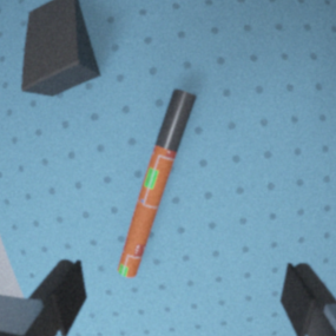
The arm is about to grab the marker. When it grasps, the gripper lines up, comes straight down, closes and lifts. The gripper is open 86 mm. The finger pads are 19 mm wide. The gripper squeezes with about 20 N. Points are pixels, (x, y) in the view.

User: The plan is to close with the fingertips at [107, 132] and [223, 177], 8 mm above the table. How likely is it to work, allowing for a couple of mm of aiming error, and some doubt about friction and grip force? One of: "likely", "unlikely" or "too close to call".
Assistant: likely
